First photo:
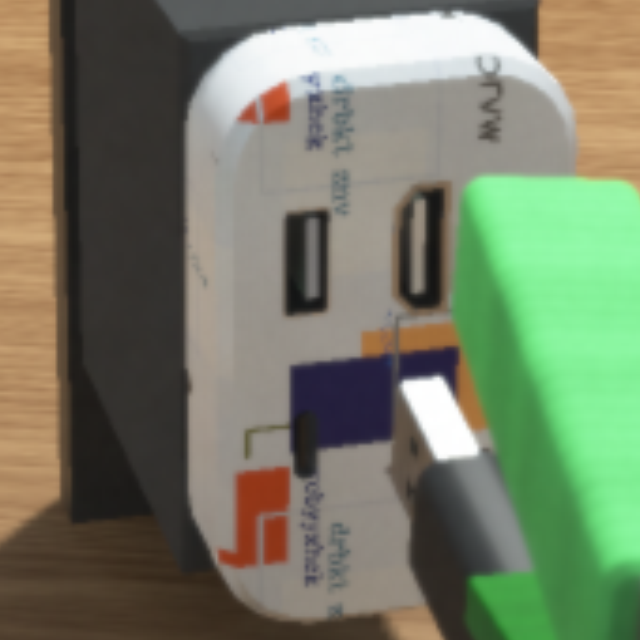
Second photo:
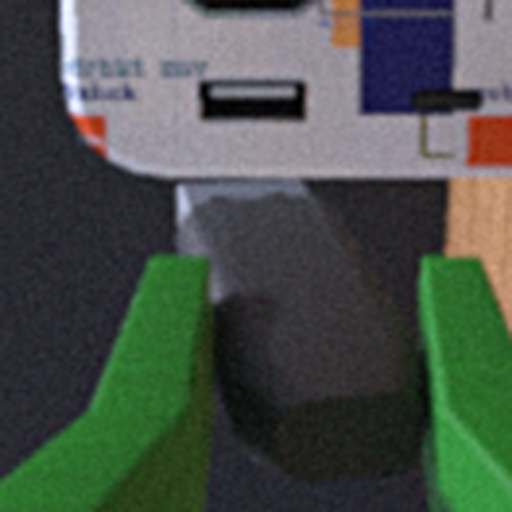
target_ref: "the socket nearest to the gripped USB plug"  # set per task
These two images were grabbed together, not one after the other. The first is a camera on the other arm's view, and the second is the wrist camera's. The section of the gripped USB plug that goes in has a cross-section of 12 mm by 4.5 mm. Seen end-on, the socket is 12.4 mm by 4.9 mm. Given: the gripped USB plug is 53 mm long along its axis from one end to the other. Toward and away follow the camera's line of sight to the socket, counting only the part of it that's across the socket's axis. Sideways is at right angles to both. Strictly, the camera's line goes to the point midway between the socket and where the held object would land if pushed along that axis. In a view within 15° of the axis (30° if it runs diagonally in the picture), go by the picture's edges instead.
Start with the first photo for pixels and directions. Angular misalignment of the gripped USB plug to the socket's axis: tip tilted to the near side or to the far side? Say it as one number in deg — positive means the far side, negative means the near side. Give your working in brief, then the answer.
Tip at (415, 427)
20 mm back along its center line: (486, 572)
If it were straight, that would be at (488, 537)
The difference has a component of 29.8 px to the far side
At about 9.16 px/mm, that's 29.8 / 9.16 = 3.3 mm
Its rear end leans asin(3.3 / 20) = 9° that way, so its tip points to the near side
So: -9
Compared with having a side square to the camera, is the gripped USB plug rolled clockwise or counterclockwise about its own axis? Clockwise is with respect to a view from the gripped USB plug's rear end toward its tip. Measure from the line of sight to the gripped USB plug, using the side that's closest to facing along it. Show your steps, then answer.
Across its tip, its midline runs from (392, 430) to (437, 425)
Square to the camera, that would run from (394, 437) to (436, 417)
So it's rolled about 24° clockwise
So: clockwise
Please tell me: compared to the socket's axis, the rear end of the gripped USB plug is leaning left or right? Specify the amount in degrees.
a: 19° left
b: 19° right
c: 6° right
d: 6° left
d
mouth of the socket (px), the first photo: (306, 262)
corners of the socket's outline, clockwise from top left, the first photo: (285, 213), (328, 208), (327, 311), (284, 316)
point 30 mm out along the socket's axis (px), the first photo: (396, 397)
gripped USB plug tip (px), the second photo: (239, 201)
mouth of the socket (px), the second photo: (252, 100)
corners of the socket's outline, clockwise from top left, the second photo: (198, 80), (305, 80), (306, 120), (199, 120)
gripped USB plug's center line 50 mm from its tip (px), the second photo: (341, 417)
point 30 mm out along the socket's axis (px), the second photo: (241, 180)
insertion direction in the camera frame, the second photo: [0.00, -0.30, 0.96]
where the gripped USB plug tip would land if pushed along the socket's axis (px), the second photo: (252, 102)
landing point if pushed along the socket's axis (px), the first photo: (304, 262)
